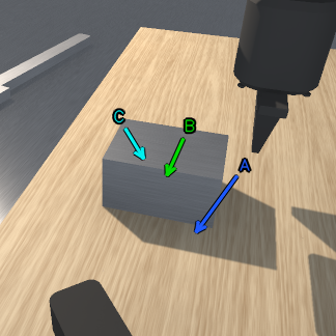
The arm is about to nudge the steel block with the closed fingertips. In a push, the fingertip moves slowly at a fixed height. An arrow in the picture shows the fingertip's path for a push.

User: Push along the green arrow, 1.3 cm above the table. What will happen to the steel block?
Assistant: It slides along with almost no turn.
